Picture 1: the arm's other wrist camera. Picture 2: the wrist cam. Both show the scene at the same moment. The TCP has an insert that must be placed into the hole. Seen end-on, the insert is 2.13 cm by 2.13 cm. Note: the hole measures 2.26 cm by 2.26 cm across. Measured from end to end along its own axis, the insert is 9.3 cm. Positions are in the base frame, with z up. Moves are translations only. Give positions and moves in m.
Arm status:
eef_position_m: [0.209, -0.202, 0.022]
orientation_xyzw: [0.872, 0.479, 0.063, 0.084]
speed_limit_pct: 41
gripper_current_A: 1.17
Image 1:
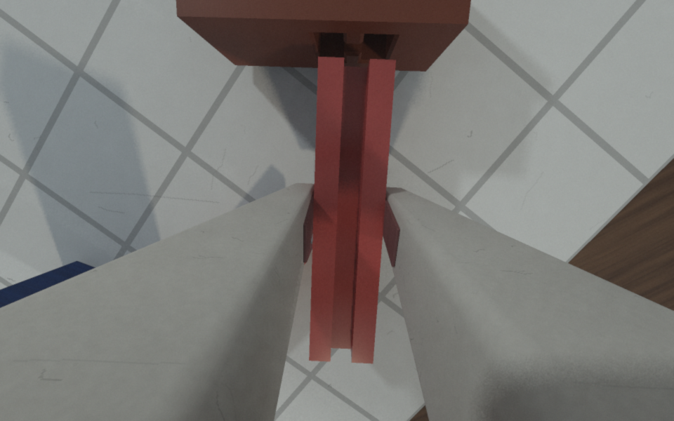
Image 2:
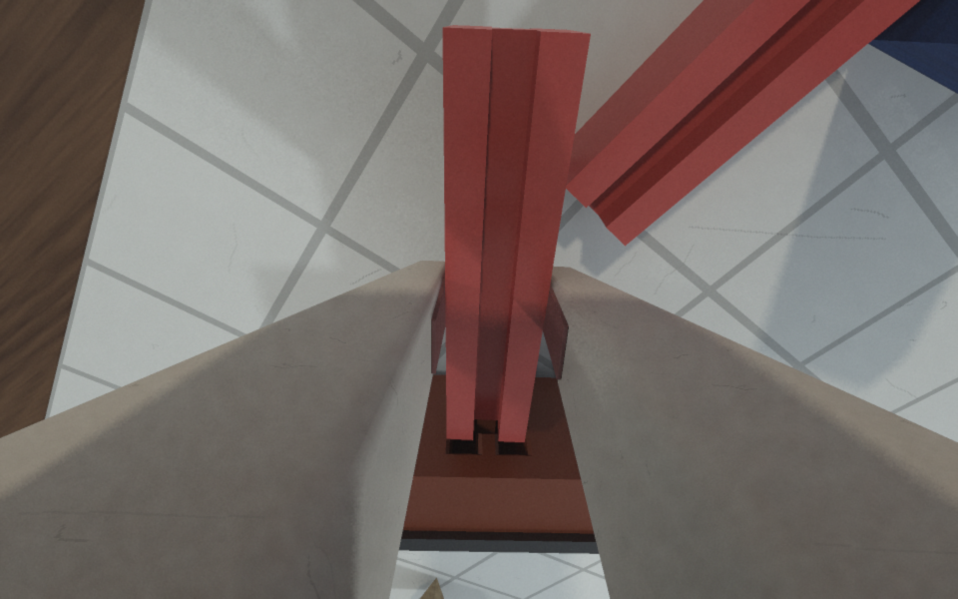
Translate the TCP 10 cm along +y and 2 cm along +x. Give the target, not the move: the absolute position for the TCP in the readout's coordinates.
[0.229, -0.102, 0.022]
